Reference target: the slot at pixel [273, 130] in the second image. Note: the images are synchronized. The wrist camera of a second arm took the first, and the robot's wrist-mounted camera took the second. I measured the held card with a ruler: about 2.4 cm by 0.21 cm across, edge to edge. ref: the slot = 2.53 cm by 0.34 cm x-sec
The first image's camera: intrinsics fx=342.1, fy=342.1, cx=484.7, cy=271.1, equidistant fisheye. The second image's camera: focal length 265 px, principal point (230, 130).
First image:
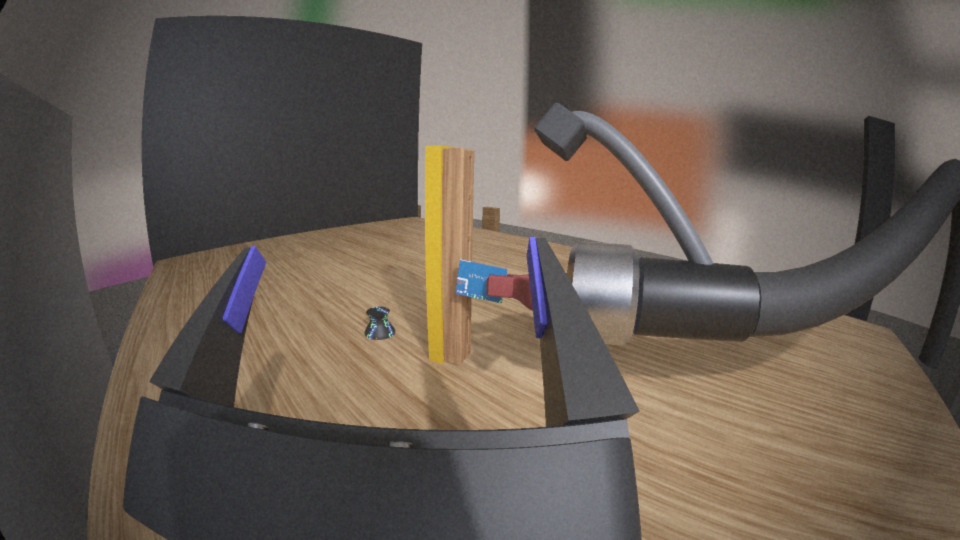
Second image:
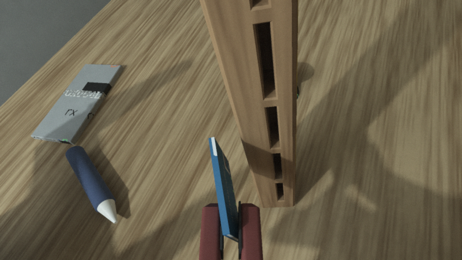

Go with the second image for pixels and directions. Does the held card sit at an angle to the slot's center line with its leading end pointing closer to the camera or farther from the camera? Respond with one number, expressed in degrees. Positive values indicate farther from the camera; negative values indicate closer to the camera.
-6

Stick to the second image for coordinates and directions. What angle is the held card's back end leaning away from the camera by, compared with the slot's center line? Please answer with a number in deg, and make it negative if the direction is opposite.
6
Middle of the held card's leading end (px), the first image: (457, 276)
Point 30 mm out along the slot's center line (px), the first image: (508, 263)
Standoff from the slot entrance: 0.0018 m
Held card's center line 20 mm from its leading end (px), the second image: (228, 202)

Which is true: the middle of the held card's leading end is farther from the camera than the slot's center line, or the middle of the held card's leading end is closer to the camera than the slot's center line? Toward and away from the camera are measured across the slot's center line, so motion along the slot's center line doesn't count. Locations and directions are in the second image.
Farther
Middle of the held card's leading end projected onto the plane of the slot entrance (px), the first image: (455, 276)
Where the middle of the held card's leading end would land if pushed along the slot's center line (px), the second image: (219, 146)
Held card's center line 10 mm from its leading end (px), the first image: (472, 279)

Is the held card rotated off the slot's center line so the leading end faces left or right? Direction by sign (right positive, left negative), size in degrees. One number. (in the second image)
-11
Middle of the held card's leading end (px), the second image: (219, 150)
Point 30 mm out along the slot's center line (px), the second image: (281, 217)
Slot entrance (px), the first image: (468, 257)

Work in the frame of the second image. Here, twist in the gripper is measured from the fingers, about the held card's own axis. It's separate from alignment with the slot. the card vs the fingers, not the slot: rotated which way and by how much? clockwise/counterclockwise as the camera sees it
counterclockwise, 12°

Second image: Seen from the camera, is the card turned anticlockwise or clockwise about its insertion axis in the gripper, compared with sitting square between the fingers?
Anticlockwise

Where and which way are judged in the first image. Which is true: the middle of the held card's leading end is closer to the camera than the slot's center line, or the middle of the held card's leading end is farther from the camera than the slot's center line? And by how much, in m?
0.0178 m closer

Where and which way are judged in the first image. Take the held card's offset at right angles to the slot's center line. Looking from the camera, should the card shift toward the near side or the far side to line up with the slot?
Far side
